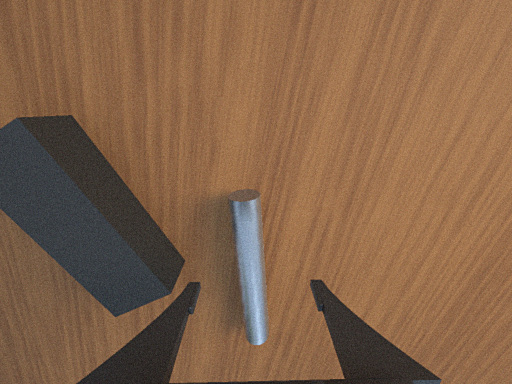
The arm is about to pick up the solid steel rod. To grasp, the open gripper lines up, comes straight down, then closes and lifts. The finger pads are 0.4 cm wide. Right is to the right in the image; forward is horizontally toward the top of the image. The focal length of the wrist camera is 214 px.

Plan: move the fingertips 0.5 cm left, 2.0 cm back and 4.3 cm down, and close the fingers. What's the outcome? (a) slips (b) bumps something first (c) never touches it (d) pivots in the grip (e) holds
e
